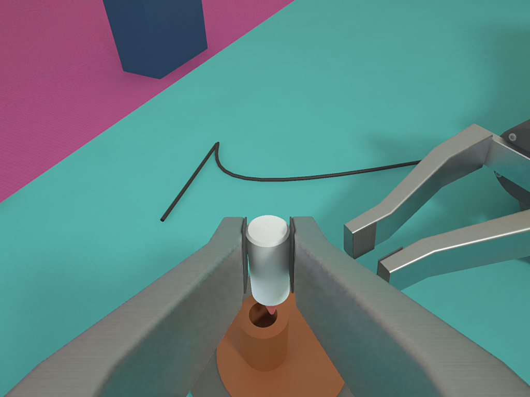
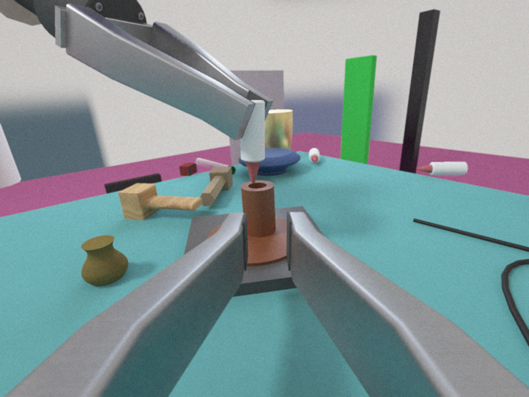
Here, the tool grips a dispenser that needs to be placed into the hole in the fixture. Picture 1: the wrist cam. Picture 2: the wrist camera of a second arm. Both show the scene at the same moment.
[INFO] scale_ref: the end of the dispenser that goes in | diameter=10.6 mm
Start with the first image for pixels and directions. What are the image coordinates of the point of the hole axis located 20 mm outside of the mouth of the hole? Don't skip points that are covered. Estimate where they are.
(262, 290)
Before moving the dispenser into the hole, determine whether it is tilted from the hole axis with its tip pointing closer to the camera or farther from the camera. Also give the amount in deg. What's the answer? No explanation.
closer, 3°
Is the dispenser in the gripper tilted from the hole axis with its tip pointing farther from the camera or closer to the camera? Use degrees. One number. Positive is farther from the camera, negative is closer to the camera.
-3
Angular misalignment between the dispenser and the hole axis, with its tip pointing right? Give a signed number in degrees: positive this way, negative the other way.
1
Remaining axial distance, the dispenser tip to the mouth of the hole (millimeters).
3.2 mm
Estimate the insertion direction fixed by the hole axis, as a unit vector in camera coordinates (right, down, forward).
[0.02, 0.73, 0.68]
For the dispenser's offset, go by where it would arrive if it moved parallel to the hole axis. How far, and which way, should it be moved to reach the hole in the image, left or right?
4.1 mm left
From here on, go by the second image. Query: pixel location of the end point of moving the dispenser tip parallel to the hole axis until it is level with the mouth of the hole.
(253, 187)
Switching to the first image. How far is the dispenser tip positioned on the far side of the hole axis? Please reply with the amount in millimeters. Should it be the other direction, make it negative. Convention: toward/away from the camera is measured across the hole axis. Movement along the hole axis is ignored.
-1.0
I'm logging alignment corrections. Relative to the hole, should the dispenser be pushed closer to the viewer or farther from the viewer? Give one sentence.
It should be pushed farther from the viewer.
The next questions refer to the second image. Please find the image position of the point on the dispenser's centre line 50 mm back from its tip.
(252, 108)
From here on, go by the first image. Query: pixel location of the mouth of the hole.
(263, 314)
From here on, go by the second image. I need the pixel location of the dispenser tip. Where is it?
(253, 182)
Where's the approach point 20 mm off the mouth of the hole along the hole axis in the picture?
(255, 158)
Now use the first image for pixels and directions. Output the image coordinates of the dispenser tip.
(271, 312)
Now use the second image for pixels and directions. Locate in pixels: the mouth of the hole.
(257, 185)
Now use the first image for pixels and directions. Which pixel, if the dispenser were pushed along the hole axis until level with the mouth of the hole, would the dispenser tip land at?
(271, 315)
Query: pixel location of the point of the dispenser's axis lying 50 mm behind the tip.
(267, 237)
